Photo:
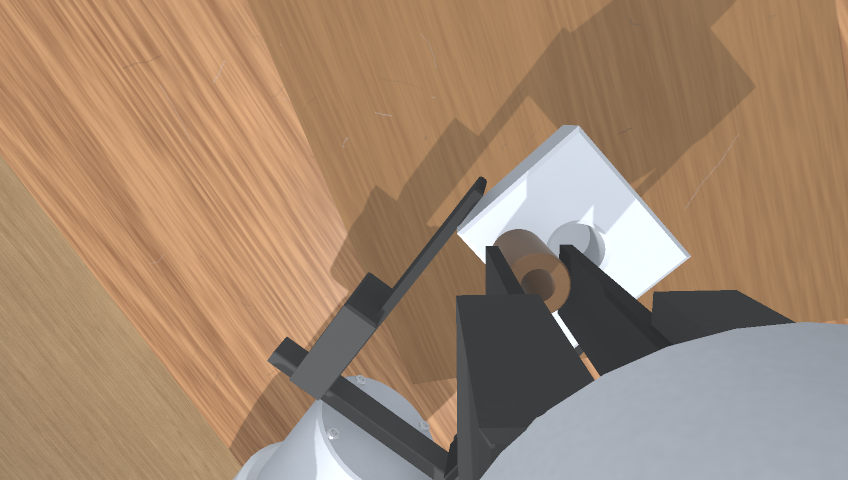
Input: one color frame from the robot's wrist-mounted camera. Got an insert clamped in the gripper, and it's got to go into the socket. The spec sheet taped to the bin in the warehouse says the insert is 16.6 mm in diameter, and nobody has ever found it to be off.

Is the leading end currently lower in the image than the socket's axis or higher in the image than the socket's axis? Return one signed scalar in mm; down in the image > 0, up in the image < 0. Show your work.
Leading end at (517, 255), socket at (577, 251)
Gap along the axis ≈ 1.3 mm
Pushed straight in, it lands at (517, 254)
Its miss has a component of 3.9 px down in the image
Scale that way ≈ 3.22 px/mm
Offset = 3.9 / 3.22 = 1.2 mm
=> 1.2
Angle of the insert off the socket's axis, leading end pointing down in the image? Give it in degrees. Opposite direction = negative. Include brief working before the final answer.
Leading end at (517, 255)
30 mm back along its center line: (537, 285)
If it were straight, that would be at (531, 285)
The difference has a component of 0.1 px up in the image
At about 3.89 px/mm, that's 0.1 / 3.89 = 0.0 mm
Its back end leans asin(0.0 / 30) = 0° that way
=> 0
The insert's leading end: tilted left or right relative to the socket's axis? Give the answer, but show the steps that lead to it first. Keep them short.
Leading end at (517, 255)
30 mm back along its center line: (537, 285)
If it were straight, that would be at (531, 285)
The difference has a component of 6.8 px right
At about 4.1 px/mm, that's 6.8 / 4.1 = 1.7 mm
Its back end leans asin(1.7 / 30) = 3° that way, so its leading end points left
=> left
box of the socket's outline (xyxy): [549, 224, 606, 278]
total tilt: 3 deg
